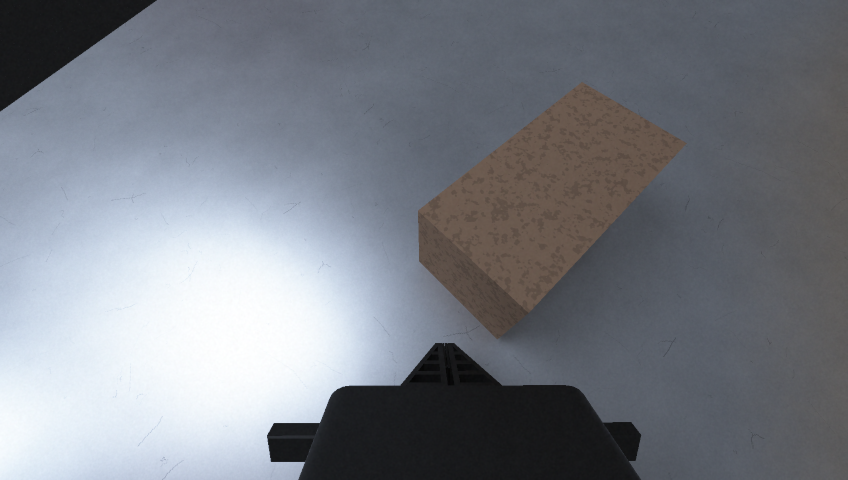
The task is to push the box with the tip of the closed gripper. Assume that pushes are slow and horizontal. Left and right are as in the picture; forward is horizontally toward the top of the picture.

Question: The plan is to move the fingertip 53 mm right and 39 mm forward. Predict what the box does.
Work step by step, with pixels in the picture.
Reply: The push goes from (444, 357) to (544, 278).
In the picture, it goes mostly right.
The center of mass is at (540, 207). Projected to the push's height, it's at (532, 221).
The push's line passes below the center of mass.
Pushing right, below the center of mass, turns it counterclockwise.
Answer: It slides, and turns counterclockwise by about 15° (seen from above).
